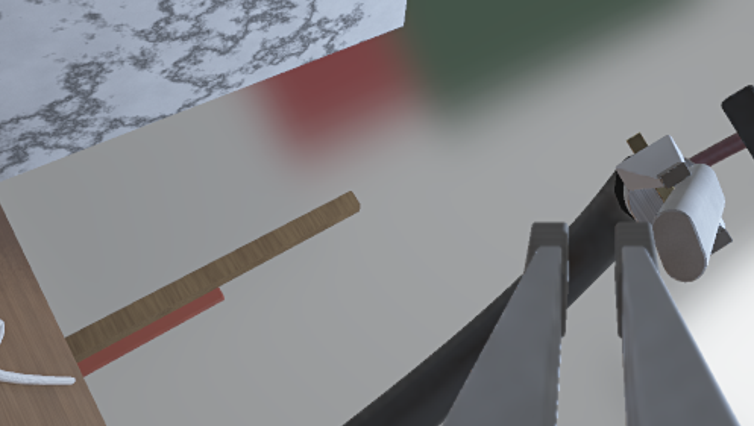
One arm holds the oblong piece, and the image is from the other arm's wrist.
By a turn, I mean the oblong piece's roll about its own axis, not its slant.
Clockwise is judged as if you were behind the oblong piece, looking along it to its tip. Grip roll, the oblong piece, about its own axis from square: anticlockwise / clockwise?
anticlockwise
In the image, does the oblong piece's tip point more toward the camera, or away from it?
toward
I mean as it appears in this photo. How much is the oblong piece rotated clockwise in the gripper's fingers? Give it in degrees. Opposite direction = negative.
11
